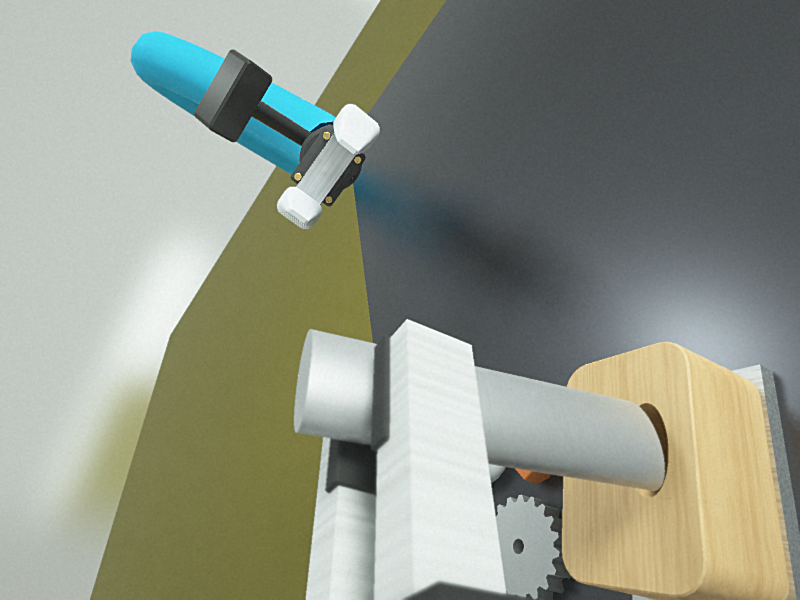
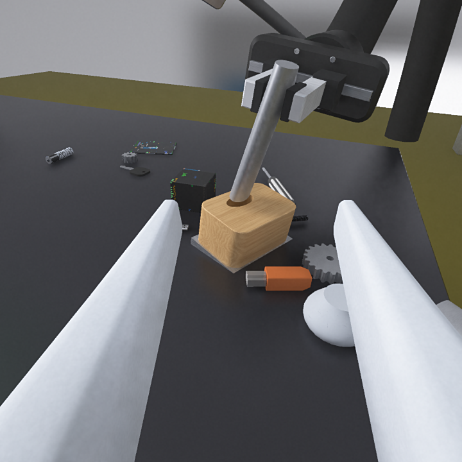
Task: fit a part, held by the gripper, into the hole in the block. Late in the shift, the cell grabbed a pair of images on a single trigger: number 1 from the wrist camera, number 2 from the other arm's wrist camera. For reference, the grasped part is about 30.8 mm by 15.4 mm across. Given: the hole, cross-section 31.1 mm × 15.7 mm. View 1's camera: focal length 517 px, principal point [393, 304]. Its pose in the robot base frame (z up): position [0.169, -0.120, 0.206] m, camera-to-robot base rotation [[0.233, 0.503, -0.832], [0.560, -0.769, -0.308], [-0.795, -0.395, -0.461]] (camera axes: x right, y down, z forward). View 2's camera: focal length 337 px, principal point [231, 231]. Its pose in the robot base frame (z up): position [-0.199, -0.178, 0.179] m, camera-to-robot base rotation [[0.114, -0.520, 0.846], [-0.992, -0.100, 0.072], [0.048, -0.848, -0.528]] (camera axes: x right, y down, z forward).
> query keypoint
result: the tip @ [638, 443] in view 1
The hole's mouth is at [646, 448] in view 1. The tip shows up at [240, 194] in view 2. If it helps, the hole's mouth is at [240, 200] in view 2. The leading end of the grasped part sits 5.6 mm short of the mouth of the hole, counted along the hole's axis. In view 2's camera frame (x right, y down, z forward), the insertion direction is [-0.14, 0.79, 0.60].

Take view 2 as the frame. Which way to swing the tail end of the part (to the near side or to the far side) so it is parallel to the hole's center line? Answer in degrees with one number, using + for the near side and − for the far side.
0
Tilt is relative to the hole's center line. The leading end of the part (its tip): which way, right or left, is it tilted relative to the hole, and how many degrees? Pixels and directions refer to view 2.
Left, 8°
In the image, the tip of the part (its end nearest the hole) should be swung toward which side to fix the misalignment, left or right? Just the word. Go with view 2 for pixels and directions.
right
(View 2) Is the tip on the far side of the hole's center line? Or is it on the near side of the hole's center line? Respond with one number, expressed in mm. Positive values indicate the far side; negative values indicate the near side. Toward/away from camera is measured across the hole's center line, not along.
0.9
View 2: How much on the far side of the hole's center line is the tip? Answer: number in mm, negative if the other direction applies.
0.9
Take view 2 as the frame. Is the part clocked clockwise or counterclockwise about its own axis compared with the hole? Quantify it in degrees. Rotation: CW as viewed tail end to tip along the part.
counterclockwise, 20°
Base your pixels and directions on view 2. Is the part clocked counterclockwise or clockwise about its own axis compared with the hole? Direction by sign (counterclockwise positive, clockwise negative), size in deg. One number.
20
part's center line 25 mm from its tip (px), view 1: [575, 430]
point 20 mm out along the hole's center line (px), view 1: [602, 432]
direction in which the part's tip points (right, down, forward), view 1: [0.93, 0.23, 0.30]
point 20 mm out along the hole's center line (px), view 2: [243, 180]
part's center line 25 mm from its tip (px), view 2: [248, 170]
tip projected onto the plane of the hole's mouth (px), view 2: [239, 199]
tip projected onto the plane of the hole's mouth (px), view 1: [650, 447]
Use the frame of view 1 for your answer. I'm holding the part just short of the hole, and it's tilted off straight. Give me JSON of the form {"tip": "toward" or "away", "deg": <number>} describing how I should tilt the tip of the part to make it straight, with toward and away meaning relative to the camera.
{"tip": "away", "deg": 4}
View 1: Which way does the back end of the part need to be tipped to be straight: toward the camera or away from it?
The back end needs to be tipped toward the camera.
